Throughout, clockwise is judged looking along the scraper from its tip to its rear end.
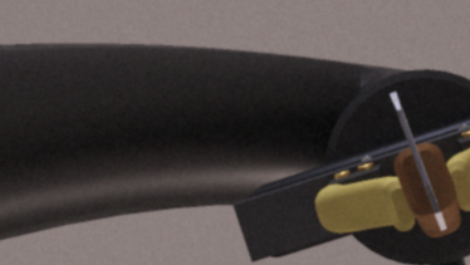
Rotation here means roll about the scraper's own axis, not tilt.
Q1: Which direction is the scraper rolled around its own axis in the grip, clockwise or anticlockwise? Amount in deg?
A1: 3° anticlockwise
